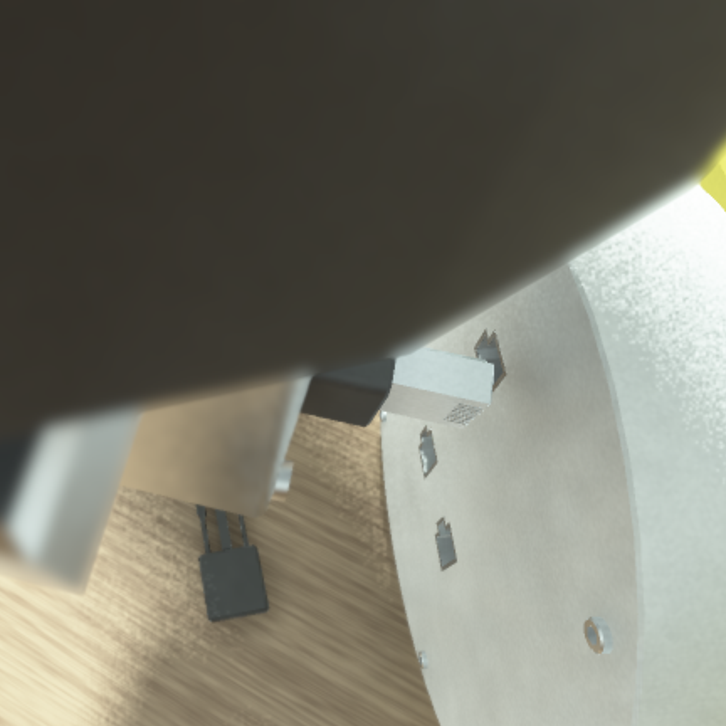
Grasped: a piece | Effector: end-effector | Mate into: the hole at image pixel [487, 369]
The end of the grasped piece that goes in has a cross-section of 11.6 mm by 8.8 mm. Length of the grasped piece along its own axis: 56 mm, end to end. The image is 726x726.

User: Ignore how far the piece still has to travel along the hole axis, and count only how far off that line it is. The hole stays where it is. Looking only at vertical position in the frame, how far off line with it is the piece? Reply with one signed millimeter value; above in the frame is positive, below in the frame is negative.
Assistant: -5 mm

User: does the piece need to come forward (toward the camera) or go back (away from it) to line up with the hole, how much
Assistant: back, 16 mm

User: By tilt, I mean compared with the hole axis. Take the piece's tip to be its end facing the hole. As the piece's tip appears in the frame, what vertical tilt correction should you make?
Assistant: Tip tilted up

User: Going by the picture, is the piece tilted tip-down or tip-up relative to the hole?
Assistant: tip-down

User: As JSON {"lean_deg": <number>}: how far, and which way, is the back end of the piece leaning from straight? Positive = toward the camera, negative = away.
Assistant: {"lean_deg": -3}
